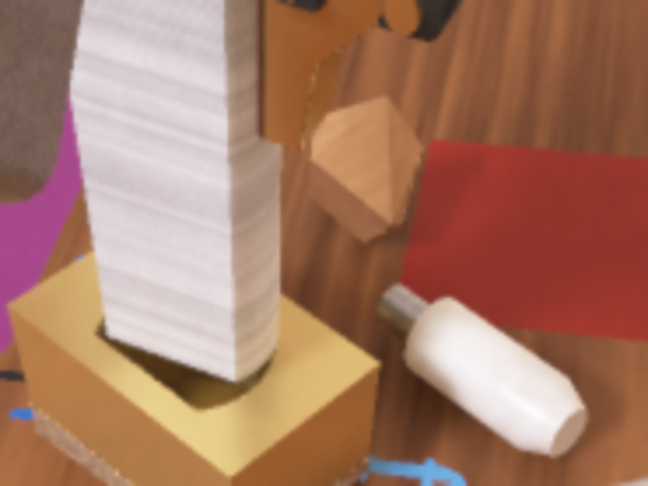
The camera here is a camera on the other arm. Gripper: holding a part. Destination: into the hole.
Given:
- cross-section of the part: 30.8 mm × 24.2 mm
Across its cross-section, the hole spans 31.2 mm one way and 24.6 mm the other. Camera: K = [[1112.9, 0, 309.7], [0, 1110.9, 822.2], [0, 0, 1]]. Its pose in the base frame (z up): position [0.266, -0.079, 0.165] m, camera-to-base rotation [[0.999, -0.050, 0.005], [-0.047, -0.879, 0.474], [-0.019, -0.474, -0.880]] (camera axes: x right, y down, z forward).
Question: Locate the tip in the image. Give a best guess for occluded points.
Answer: [193, 332]
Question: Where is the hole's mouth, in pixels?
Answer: [184, 344]
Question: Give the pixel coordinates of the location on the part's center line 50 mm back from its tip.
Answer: [173, 38]
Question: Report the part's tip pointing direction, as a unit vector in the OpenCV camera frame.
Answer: [-0.04, 0.43, 0.90]
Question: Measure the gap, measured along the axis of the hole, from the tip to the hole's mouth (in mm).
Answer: 1.2 mm
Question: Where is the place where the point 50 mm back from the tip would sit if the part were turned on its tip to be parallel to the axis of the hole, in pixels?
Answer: [173, 38]
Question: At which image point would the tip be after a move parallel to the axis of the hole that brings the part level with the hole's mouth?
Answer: [194, 337]
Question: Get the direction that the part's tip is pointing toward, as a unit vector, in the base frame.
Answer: [-0.05, 0.06, -1.00]
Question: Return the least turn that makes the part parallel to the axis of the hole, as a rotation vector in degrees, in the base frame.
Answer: [0, 0, 0]
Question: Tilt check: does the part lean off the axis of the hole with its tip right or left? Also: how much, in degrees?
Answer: 0°
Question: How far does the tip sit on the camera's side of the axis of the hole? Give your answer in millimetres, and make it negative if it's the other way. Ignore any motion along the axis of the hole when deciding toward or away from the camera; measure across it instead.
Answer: -1.6
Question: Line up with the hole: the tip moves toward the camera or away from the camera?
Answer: Toward
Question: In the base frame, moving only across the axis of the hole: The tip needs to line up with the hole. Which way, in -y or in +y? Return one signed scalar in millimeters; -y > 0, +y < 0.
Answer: +1.7
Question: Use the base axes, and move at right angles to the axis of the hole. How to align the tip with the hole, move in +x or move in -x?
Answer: -x
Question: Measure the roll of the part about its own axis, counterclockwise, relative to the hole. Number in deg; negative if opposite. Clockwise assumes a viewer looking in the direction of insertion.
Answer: +19
